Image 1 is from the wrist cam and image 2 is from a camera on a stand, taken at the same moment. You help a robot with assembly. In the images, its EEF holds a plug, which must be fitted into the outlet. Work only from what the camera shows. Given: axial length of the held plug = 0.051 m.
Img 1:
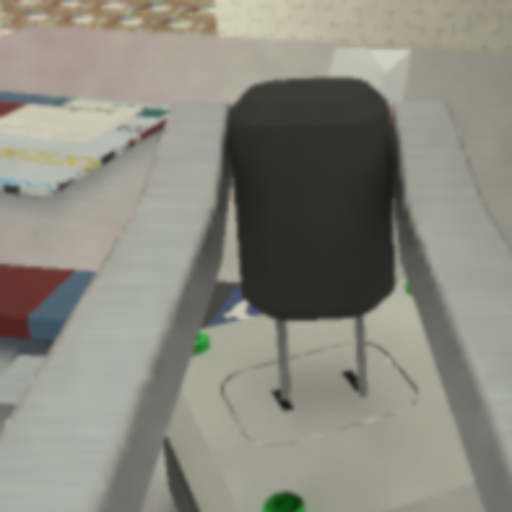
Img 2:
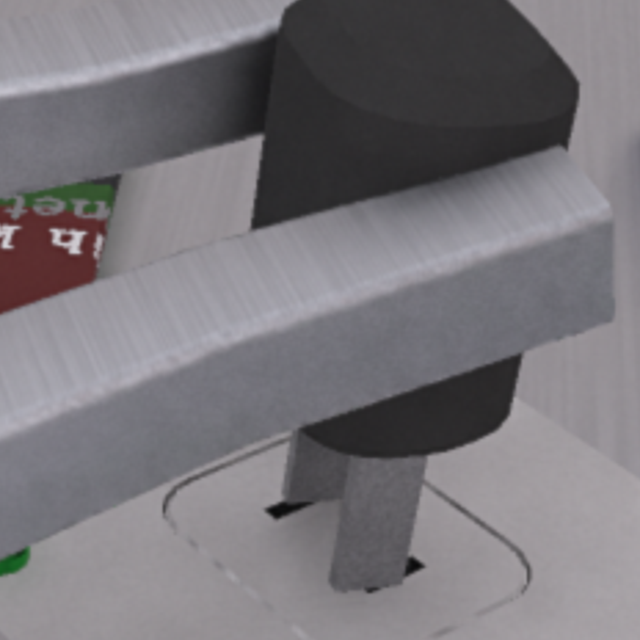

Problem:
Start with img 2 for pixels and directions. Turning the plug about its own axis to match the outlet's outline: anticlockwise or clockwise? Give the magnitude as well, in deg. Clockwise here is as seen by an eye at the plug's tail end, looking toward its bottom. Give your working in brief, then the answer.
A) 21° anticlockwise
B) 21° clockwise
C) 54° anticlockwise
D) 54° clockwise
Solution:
Across its bottom, its midline runs from x=306, y=544 to x=372, y=538
Matched to the outlet, that would run from x=312, y=552 to x=366, y=531
So it's rolled about 21° clockwise
=> A
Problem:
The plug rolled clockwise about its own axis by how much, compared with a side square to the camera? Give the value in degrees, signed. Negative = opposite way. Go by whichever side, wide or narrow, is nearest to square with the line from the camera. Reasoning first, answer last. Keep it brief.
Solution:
Across its bottom, its midline runs from x=306, y=544 to x=372, y=538
Square to the camera, that would run from x=304, y=534 to x=374, y=548
So it's rolled about 26° anticlockwise
=> -26
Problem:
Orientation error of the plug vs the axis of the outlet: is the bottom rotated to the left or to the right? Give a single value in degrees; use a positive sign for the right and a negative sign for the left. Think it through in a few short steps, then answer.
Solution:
Bottom at x=339, y=541
50 mm back along its center line: x=431, y=33
If it were straight, that would be at x=385, y=31
The difference has a component of 45.7 px to the right
At about 12.91 px/mm, that's 45.7 / 12.91 = 3.5 mm
Its tail end leans asin(3.5 / 50) = 4° that way, so its bottom points to the left
=> -4
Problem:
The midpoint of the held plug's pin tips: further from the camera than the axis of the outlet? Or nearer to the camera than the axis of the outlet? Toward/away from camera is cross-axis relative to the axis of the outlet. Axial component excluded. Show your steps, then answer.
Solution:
Img 2: bottom at x=339, y=541, outlet at x=343, y=537
Img 1: bottom at x=324, y=389, outlet at x=318, y=390
Let g be the gap along the axis, d the offset away from img 2's camera, and s the offset to the right in img 2
s ≈ -0.3 mm
In img 2 it looks -0.4 mm out along the axis: 0.8 g + 0.6 d = -0.4
In img 1 it looks 1.0 mm across the axis (right is positive): -0.9 d + 0.43 s = 1.0
Solving: g = 0.4 mm, d = -1.3 mm
=> Nearer
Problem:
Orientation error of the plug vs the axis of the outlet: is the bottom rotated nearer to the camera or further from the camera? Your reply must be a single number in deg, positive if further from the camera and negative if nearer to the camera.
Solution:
-1
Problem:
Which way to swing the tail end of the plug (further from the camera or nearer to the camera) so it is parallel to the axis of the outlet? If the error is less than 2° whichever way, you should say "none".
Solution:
none
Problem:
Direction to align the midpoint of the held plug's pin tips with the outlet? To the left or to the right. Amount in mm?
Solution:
Right, 0.3 mm
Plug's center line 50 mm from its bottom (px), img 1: x=308, y=96
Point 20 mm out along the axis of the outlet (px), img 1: x=310, y=281
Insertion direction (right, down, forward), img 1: [0.06, 0.95, 0.31]
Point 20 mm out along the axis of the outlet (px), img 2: x=360, y=350
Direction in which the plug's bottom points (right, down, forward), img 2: [-0.09, 0.86, 0.51]
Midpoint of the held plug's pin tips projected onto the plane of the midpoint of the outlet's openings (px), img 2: x=339, y=545
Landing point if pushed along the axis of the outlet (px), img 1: x=324, y=392
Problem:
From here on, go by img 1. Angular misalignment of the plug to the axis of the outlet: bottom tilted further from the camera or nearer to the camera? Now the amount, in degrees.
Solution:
Nearer, 4°
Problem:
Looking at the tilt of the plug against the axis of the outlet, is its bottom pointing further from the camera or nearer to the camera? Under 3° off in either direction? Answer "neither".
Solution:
Nearer
